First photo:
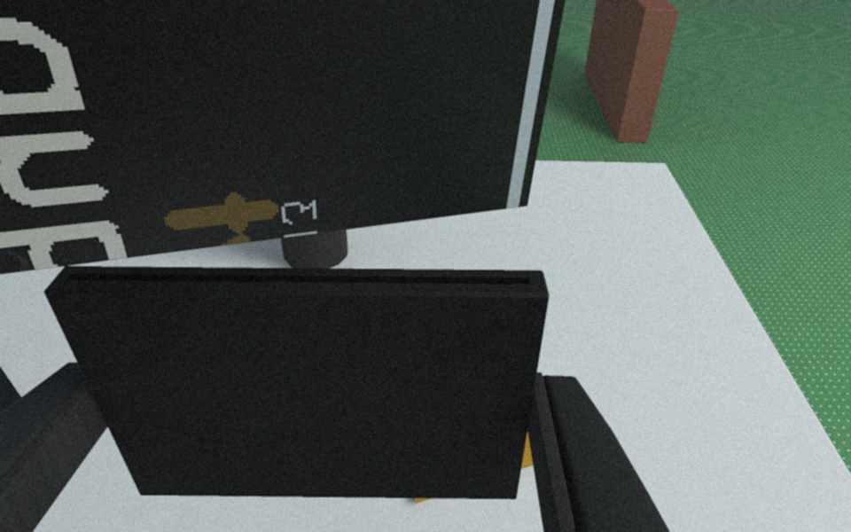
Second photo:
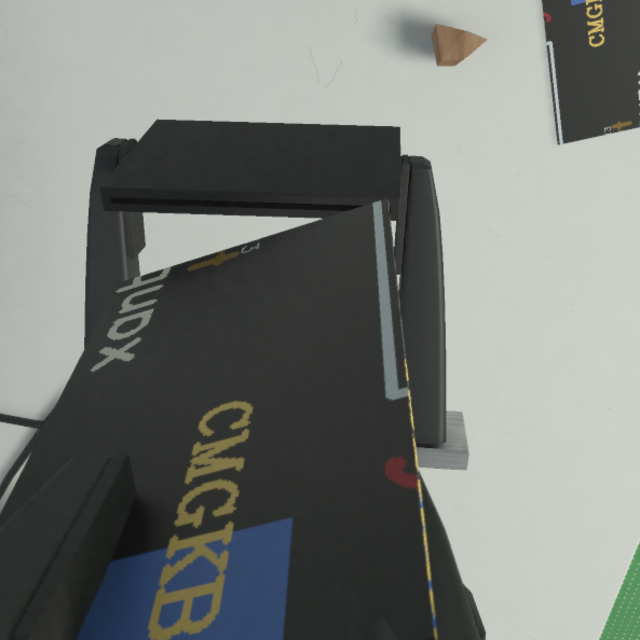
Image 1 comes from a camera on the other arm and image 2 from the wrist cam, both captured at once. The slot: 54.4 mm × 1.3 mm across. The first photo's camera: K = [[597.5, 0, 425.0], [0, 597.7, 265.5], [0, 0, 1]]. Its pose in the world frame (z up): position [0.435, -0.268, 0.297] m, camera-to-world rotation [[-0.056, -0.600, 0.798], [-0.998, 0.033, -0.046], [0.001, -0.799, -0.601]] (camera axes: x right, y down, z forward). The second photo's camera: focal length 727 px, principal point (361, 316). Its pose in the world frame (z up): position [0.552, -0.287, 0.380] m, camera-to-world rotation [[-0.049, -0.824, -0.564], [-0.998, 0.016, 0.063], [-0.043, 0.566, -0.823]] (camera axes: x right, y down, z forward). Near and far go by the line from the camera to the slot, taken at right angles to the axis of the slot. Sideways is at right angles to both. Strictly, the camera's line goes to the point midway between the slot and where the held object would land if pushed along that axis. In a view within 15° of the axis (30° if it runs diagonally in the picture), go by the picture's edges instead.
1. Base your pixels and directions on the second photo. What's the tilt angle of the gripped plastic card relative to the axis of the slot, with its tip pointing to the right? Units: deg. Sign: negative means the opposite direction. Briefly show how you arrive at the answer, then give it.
Tip at (249, 243)
50 mm back along its center line: (205, 425)
If it were straight, that would be at (184, 425)
The difference has a component of 19.9 px to the right
At about 7.87 px/mm, that's 19.9 / 7.87 = 2.5 mm
Its rear end leans asin(2.5 / 50) = 3° that way, so its tip points to the left
=> -3

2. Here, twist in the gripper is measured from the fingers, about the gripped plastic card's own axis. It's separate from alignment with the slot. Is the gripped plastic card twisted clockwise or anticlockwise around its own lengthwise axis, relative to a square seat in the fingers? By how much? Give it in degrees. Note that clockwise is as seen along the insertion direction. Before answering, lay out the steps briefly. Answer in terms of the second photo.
Across its tip, its midline runs from (126, 282) to (380, 202)
Square in the fingers, that would run from (111, 246) to (387, 240)
So it's rolled about 18° anticlockwise
=> Anticlockwise, 18 degrees

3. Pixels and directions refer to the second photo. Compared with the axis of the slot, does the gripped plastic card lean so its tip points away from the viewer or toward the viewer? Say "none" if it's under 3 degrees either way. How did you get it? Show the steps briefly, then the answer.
Tip at (249, 243)
50 mm back along its center line: (205, 425)
If it were straight, that would be at (184, 425)
The difference has a component of 6.5 px toward the viewer
At about 5.67 px/mm, that's 6.5 / 5.67 = 1.1 mm
Its rear end leans asin(1.1 / 50) = 1° that way, so its tip points away from the viewer
=> none

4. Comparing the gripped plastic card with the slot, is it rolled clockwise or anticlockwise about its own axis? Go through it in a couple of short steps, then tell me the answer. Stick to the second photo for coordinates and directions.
Across its tip, its midline runs from (126, 282) to (380, 202)
Matched to the slot, that would run from (110, 242) to (387, 244)
So it's rolled about 20° anticlockwise
=> Anticlockwise

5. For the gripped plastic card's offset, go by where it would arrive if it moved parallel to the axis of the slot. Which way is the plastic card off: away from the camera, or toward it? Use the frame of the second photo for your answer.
away

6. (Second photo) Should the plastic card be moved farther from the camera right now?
No

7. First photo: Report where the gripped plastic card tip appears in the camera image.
(293, 235)

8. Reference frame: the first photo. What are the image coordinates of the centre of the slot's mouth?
(299, 278)

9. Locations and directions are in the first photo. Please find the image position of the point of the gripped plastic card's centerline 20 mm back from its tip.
(276, 36)

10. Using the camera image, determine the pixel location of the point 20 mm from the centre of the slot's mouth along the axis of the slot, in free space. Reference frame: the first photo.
(274, 116)

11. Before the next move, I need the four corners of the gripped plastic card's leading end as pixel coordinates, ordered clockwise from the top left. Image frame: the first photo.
(11, 268), (513, 204), (516, 208), (9, 274)

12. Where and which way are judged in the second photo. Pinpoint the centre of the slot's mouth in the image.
(249, 204)

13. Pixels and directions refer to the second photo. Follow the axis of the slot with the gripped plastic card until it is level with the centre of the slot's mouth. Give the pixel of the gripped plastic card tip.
(256, 222)

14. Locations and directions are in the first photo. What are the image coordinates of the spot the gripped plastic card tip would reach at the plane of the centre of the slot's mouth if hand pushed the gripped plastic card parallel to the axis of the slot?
(303, 299)
